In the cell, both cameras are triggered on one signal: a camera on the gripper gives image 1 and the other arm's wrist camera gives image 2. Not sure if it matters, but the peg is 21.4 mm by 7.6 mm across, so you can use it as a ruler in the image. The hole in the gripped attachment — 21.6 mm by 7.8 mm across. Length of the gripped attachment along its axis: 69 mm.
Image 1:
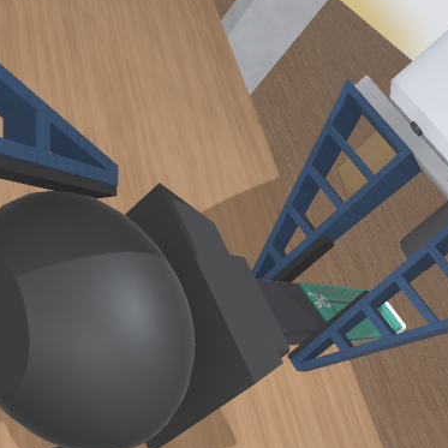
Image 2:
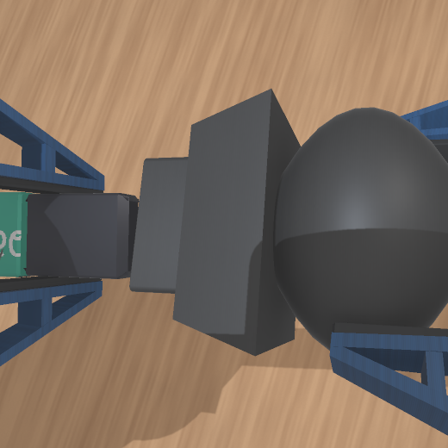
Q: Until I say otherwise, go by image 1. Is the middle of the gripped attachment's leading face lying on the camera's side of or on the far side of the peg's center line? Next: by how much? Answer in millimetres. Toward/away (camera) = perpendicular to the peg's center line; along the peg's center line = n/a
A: 1 mm to the camera's side
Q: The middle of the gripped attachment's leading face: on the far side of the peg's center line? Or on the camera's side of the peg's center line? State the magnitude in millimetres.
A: 1 mm to the camera's side
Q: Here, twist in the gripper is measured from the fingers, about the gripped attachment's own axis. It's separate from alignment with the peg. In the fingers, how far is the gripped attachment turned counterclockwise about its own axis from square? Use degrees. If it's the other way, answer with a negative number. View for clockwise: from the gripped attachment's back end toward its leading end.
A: 31
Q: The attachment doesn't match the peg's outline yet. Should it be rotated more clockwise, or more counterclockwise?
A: It should be rotated more counterclockwise.
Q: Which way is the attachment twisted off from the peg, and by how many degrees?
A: Clockwise, 9°
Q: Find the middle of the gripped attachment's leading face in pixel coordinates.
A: (245, 318)
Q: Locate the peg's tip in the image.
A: (256, 312)
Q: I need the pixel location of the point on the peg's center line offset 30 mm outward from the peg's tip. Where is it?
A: (182, 311)
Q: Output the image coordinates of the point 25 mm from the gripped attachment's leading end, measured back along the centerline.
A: (180, 318)
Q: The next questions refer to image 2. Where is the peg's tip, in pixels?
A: (133, 236)
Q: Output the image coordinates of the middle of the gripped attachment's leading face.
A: (156, 229)
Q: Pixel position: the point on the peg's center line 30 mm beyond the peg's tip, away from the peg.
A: (245, 237)
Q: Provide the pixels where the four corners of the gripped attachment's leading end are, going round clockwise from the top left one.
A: (143, 156), (180, 179), (168, 293), (127, 291)
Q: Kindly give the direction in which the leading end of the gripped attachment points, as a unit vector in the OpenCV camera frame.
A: [-0.98, -0.01, 0.22]
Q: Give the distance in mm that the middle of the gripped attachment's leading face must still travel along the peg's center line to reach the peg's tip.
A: 6 mm
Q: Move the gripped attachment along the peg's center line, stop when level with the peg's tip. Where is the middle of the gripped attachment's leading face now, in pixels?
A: (134, 228)
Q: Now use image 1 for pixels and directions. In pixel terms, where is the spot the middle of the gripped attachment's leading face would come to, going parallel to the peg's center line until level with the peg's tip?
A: (258, 318)
